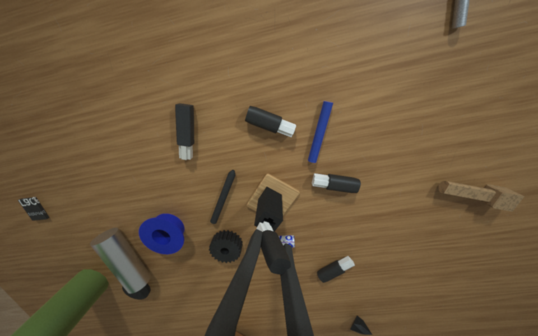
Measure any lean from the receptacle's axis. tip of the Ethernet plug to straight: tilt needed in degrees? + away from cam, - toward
-4.8°
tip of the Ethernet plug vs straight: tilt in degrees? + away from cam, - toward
+4.8°
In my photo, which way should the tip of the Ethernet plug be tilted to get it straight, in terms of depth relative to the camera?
Toward the camera
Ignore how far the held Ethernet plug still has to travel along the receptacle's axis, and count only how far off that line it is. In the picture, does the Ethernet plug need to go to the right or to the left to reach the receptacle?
It needs to go to the right.
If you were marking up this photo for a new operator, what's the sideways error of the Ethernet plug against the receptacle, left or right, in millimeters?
Left, 4.0 mm
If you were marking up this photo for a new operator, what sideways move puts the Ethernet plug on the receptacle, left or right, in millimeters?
Right, 4.0 mm
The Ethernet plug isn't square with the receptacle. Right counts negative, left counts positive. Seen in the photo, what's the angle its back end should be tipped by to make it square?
17.2°
